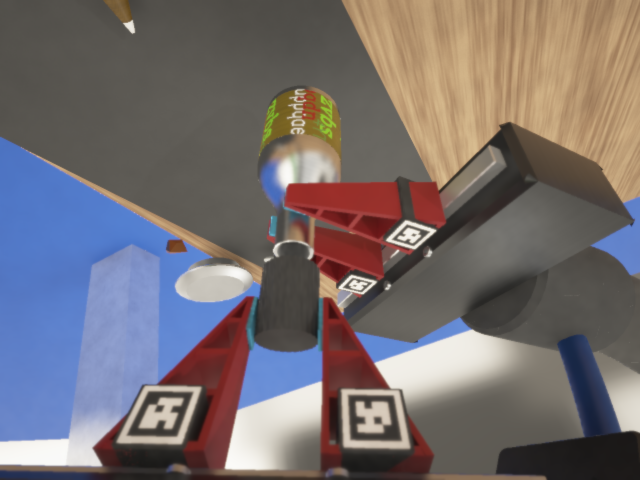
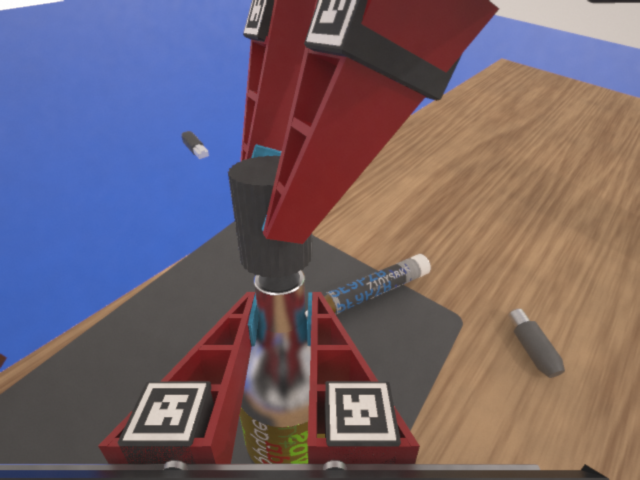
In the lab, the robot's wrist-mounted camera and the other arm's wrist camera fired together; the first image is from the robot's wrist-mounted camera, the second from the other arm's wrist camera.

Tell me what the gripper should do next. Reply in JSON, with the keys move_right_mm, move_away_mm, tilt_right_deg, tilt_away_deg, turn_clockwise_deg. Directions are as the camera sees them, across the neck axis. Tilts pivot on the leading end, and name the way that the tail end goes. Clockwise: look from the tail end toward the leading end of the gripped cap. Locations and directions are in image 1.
{"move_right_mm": 0.3, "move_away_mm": -0.3, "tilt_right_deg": 0, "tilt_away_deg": 0, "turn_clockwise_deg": 0}
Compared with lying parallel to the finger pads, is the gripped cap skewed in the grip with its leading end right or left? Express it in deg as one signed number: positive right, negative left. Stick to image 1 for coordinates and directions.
0
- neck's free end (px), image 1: x=293, y=253
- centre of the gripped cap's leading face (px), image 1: x=291, y=271
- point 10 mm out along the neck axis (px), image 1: x=292, y=273
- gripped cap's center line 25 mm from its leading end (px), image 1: x=287, y=328
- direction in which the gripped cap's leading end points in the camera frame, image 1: [0.02, -0.80, 0.59]
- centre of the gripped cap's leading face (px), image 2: x=276, y=255
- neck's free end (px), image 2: x=279, y=277
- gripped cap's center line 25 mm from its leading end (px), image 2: x=271, y=184
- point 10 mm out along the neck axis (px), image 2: x=277, y=253
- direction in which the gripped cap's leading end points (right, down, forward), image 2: [0.00, 0.85, 0.53]
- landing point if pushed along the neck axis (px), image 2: x=278, y=277
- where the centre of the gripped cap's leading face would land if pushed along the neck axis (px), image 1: x=292, y=253
